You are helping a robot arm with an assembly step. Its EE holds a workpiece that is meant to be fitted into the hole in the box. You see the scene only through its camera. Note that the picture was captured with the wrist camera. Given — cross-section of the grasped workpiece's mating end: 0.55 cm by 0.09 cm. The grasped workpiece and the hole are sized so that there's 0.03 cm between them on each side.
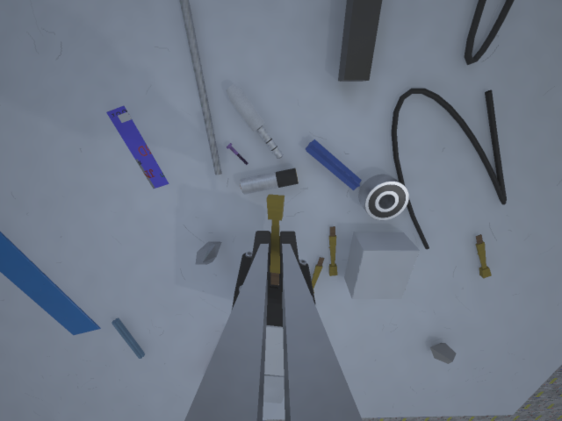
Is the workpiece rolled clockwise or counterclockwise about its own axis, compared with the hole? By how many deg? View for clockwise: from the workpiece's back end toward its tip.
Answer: Hard to tell from this view: somewhere between 33° clockwise and 6° counterclockwise. A closer look or another angle would help.
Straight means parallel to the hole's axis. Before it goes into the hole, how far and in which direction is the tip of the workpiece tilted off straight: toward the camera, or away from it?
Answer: 2° away from the camera
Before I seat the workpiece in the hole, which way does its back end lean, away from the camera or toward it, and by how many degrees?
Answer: Toward the camera, by 2 degrees.
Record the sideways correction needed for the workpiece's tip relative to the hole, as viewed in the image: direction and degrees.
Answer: Left, 10°
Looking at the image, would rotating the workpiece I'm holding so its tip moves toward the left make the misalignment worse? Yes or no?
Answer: No
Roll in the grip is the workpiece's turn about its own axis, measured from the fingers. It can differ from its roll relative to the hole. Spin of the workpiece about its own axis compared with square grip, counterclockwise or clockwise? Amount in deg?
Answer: Hard to tell from this view: somewhere between 28° clockwise and 10° counterclockwise. I'd look again from closer, or from another side.
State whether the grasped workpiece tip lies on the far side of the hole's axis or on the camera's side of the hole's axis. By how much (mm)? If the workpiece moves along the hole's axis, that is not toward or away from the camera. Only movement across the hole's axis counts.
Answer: Camera's side, 0.1 mm
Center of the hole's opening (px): [274, 287]
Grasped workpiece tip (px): [275, 284]
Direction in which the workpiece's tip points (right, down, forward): [-0.02, 0.89, 0.46]
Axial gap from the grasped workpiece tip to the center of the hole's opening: 2.7 mm
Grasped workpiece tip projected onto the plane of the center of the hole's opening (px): [274, 287]
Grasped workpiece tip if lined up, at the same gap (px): [275, 284]
